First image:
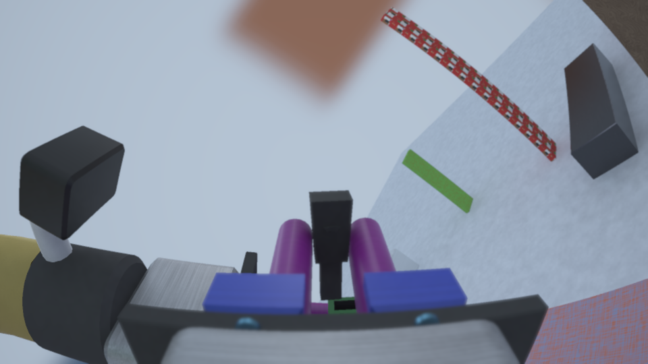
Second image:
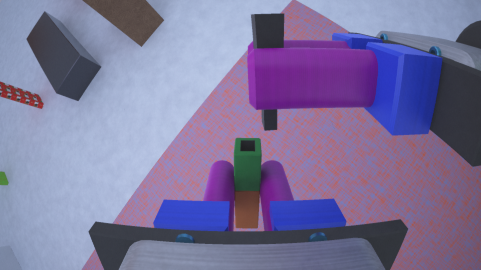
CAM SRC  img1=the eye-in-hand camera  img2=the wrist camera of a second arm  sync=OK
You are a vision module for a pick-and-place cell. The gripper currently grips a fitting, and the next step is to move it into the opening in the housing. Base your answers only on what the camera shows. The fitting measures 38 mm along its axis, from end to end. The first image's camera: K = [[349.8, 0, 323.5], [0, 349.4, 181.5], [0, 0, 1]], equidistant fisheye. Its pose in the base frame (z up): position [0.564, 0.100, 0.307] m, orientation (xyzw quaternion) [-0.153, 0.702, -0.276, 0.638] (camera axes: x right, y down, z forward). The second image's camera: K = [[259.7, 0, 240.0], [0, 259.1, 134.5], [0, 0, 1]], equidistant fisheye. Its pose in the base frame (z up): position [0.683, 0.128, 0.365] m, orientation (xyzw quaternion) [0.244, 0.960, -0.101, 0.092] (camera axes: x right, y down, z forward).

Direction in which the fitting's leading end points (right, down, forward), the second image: [0.06, 0.90, 0.44]
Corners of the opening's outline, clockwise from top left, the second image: [241, 140], [254, 140], [255, 151], [240, 151]
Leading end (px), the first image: [330, 296]
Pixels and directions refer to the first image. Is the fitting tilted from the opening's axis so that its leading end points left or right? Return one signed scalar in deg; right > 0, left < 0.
-1
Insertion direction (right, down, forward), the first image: [0.04, 0.93, 0.37]
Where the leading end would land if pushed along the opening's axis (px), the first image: [331, 318]
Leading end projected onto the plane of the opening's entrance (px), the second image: [267, 153]
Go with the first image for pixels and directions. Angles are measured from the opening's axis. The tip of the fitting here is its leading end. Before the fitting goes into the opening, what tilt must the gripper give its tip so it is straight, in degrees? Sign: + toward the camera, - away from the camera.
-3°
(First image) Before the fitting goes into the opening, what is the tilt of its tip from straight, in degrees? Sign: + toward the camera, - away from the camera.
+3°
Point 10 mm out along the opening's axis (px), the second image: [248, 121]
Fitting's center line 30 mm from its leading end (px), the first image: [330, 218]
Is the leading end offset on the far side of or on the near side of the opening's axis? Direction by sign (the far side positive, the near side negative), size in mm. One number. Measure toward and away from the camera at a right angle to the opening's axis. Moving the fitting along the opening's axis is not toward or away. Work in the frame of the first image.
-7.6
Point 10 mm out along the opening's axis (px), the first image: [345, 285]
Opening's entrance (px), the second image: [247, 145]
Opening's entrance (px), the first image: [345, 305]
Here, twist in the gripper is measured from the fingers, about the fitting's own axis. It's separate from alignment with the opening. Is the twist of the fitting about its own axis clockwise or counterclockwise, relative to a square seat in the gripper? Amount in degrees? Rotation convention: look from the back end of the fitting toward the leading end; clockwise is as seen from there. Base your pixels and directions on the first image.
Counterclockwise, 5°
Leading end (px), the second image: [269, 126]
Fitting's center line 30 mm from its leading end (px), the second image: [267, 37]
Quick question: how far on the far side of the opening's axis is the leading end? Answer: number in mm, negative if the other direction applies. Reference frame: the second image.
-5.2
